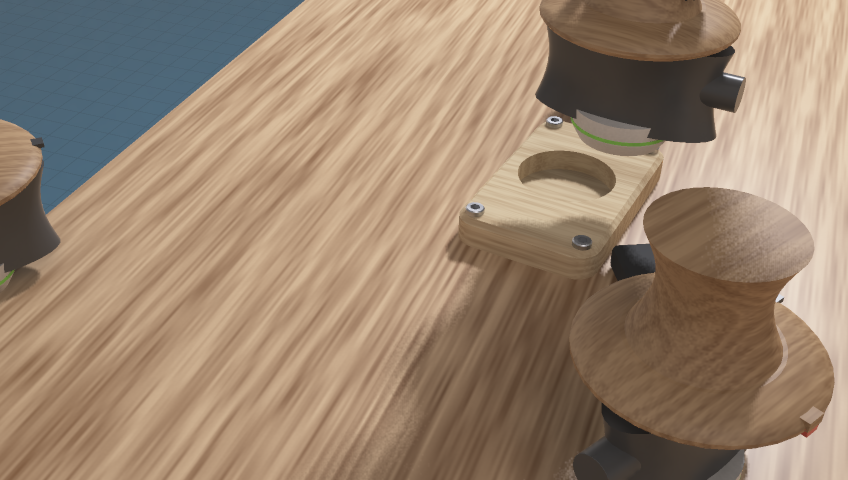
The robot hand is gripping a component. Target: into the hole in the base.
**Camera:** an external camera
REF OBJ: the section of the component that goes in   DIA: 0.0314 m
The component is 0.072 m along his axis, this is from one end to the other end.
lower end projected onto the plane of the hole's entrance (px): (609, 200)
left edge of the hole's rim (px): (518, 169)
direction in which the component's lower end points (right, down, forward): [-0.04, 0.83, 0.56]
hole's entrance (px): (566, 175)
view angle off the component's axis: 63 deg
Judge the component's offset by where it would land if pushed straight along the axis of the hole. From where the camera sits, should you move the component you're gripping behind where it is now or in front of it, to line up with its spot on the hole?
Behind
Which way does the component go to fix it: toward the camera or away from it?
Away from the camera, 12.1 mm.
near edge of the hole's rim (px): (562, 201)
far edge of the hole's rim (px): (570, 151)
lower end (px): (619, 135)
